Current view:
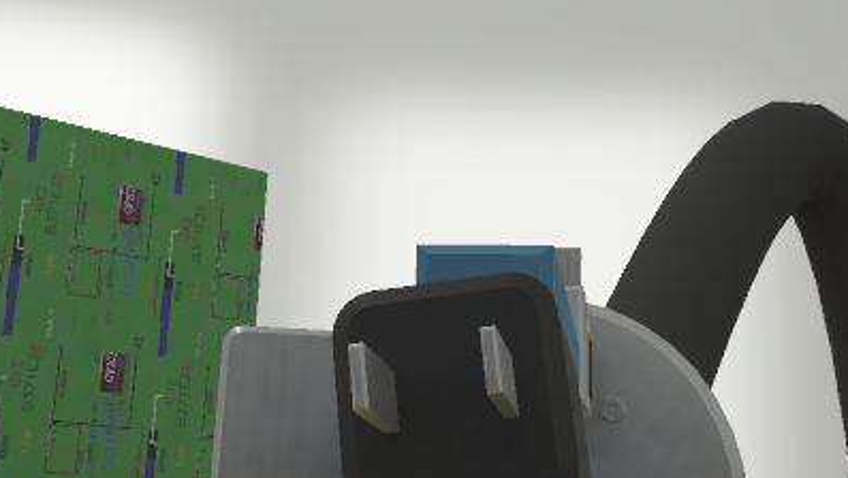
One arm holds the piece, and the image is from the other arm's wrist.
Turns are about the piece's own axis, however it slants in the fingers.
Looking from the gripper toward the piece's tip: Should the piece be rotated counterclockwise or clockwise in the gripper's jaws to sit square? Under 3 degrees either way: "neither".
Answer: Counterclockwise
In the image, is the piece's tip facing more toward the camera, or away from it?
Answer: Toward
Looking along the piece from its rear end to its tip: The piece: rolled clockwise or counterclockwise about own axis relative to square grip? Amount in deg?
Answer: 8 degrees clockwise
